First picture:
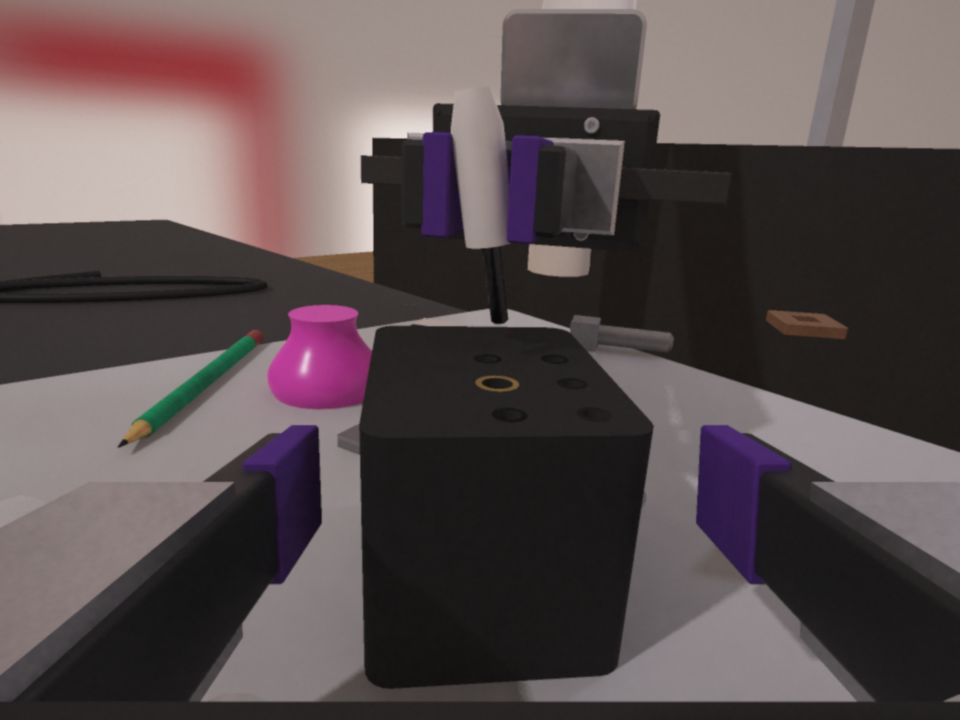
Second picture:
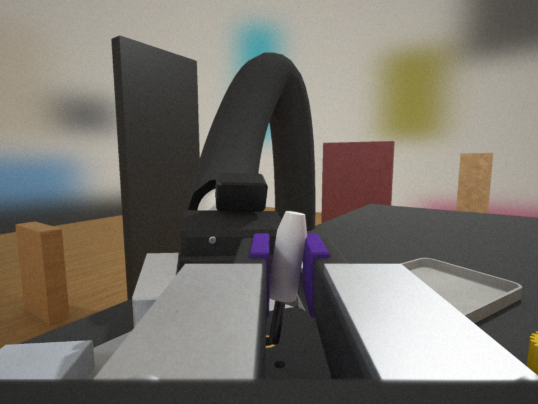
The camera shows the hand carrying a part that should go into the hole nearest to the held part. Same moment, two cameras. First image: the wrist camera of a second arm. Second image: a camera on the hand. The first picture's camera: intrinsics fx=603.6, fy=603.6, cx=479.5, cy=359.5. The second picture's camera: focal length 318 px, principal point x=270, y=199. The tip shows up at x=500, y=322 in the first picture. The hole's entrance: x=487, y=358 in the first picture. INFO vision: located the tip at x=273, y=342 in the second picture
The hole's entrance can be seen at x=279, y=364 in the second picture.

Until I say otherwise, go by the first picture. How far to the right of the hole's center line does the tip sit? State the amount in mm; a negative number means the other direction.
2.4
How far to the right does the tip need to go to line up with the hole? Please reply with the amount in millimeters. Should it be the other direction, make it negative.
-2.4
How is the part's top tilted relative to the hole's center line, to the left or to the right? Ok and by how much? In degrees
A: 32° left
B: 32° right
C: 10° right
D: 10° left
D
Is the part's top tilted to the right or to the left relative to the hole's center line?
left
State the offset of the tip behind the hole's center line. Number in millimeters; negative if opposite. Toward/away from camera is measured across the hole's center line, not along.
-0.2
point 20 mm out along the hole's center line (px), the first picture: x=492, y=273
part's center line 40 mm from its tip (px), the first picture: x=478, y=135
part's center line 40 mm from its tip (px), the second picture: x=291, y=236
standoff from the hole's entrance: 8.8 mm
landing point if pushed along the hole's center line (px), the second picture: x=273, y=365
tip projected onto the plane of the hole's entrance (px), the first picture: x=497, y=359
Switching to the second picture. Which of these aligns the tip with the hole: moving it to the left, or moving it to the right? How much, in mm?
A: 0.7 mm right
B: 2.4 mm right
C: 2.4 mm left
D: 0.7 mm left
B
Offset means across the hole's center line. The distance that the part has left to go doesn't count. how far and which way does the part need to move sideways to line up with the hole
2.4 mm right
